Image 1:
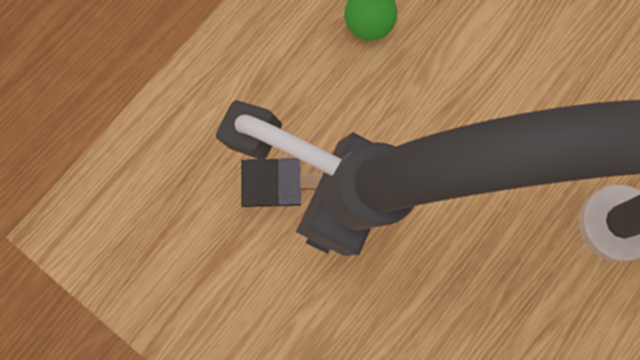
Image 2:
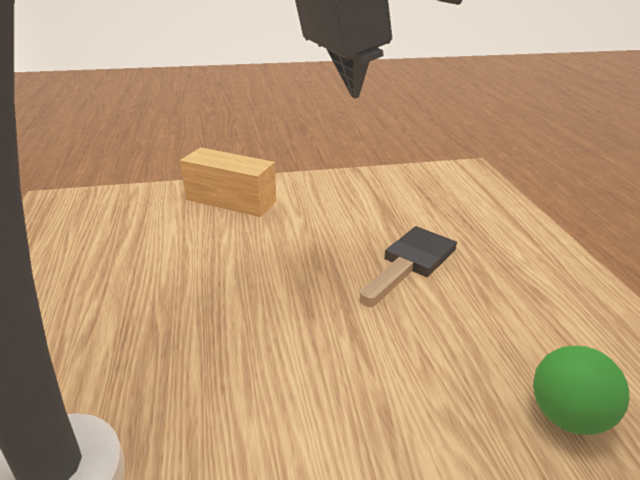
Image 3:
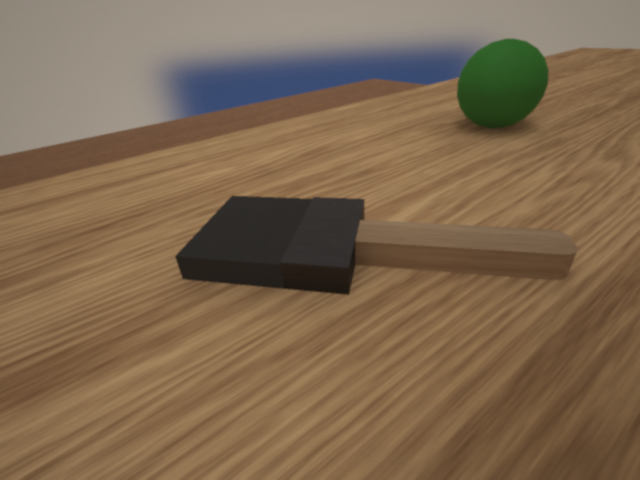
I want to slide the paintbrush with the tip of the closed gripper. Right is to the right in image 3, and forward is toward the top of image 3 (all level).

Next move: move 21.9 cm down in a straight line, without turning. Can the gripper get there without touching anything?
No.
